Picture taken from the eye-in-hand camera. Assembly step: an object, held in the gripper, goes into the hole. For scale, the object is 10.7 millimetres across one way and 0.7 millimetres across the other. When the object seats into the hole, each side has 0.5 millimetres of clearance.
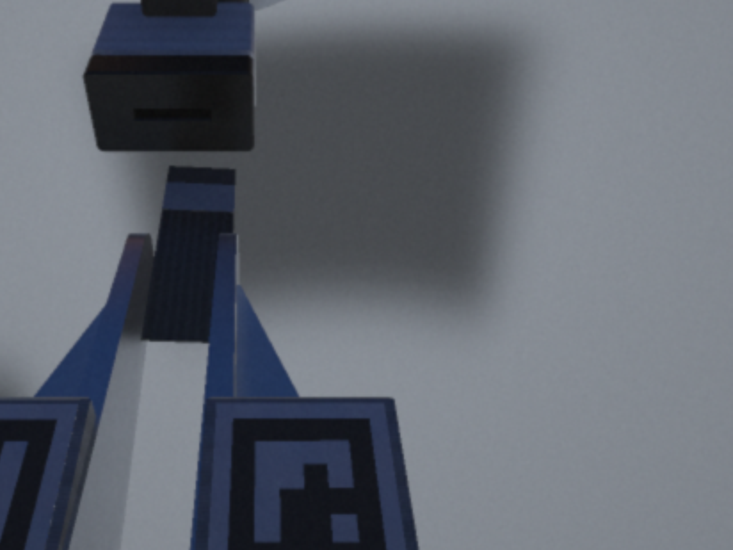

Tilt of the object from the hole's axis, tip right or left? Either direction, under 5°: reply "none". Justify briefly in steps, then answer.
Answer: Tip at [202, 169]
30 mm back along its center line: [187, 321]
If it were straight, that would be at [185, 324]
The difference has a component of 1.2 px right
At about 7.98 px/mm, that's 1.2 / 7.98 = 0.2 mm
Its rear end leans asin(0.2 / 30) = 0° that way
=> none

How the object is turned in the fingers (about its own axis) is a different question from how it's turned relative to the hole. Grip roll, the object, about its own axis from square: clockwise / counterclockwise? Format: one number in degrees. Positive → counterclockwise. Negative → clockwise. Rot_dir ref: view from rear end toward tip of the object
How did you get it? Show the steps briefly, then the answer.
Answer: Across its tip, its midline runs from [168, 167] to [235, 170]
Square in the fingers, that would run from [169, 169] to [235, 168]
So it's rolled about 4° clockwise
=> -4

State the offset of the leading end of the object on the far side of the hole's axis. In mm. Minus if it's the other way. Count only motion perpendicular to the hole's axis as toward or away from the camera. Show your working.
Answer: Tip at [202, 169], hole at [171, 114]
Gap along the axis ≈ 2.2 mm
Pushed straight in, it lands at [203, 160]
Its miss has a component of 40.4 px farther from the camera
Scale that way ≈ 4.93 px/mm
Offset = 40.4 / 4.93 = 8.2 mm
=> 8.2

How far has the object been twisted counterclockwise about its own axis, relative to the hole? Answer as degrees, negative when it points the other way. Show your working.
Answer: Across its tip, its midline runs from [168, 167] to [235, 170]
Matched to the hole, that would run from [169, 169] to [235, 168]
So it's rolled about 4° clockwise
=> -4

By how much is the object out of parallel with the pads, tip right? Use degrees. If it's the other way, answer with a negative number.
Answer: 0

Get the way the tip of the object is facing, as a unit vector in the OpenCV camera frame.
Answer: [-0.01, -0.61, 0.79]

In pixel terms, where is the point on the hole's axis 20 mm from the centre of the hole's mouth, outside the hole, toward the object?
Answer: [155, 204]

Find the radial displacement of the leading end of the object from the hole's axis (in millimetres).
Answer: 10.1 mm
